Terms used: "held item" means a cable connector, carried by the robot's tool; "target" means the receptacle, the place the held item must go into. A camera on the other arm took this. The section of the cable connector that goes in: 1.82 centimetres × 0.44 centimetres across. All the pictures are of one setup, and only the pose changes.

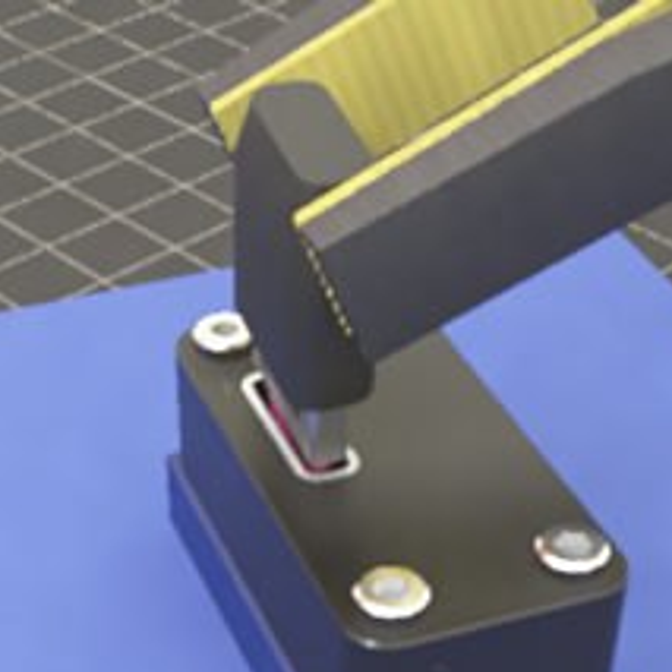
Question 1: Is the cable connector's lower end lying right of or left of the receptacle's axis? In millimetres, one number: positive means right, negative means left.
0.0
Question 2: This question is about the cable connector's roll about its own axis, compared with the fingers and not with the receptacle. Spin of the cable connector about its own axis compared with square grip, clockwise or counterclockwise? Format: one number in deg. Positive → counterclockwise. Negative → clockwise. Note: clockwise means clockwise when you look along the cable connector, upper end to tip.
0
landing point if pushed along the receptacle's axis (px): (299, 423)
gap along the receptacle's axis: 2.1 mm

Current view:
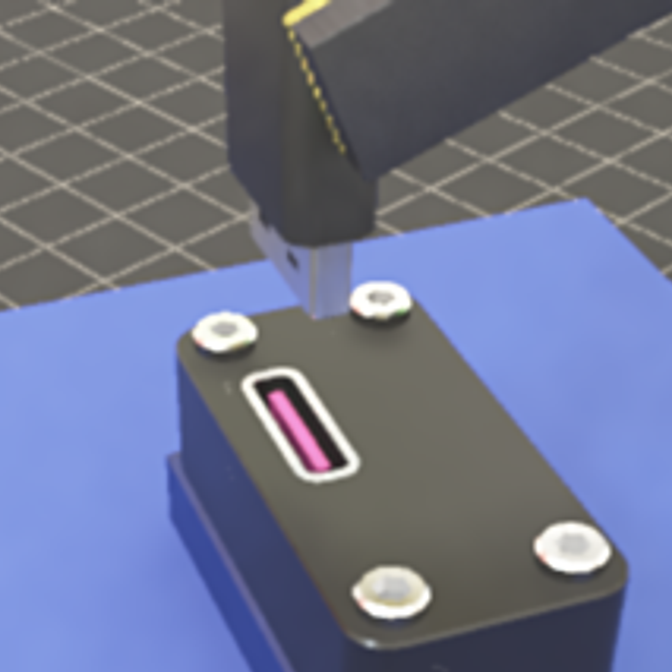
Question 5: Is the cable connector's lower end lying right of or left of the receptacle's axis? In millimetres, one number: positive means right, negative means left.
0.0
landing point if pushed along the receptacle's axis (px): (299, 423)
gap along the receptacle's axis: 17.8 mm
